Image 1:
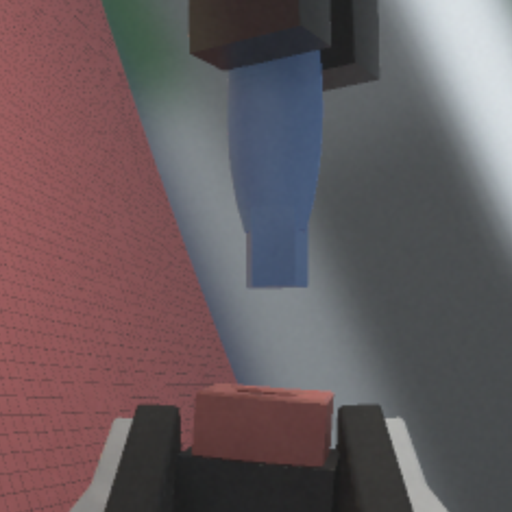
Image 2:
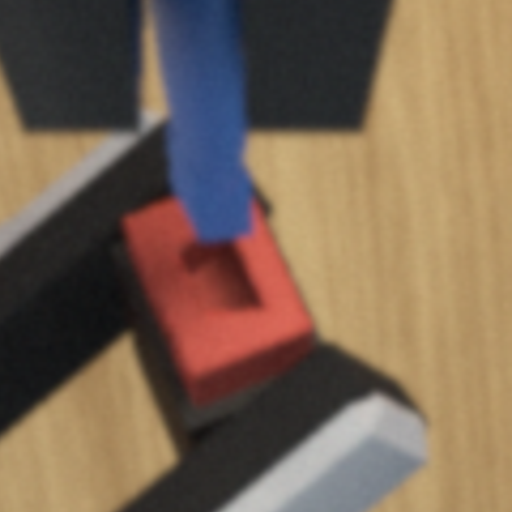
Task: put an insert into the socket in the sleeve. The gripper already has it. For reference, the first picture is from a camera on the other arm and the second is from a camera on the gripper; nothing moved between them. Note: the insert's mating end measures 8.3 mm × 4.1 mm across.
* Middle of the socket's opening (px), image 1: [268, 391]
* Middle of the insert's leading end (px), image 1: [275, 287]
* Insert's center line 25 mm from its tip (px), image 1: [274, 102]
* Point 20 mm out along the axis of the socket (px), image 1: [277, 238]
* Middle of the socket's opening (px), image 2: [217, 270]
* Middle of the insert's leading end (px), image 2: [209, 206]
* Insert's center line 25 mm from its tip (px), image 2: [199, 37]
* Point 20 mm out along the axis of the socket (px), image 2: [205, 173]
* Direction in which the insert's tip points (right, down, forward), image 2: [0.00, 0.58, 0.82]
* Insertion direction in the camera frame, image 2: [0.02, 0.50, 0.86]
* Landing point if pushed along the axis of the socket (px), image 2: [217, 271]
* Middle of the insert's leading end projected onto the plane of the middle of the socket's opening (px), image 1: [268, 391]

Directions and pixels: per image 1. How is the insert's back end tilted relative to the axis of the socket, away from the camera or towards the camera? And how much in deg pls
Away, 3°

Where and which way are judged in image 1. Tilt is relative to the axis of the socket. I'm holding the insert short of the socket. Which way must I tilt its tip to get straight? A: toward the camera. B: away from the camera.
B

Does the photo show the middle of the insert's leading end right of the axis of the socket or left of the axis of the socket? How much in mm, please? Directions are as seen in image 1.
0.0 mm

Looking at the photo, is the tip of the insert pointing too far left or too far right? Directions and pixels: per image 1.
It's pointing too far right.

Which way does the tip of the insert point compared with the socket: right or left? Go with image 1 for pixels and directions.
Right
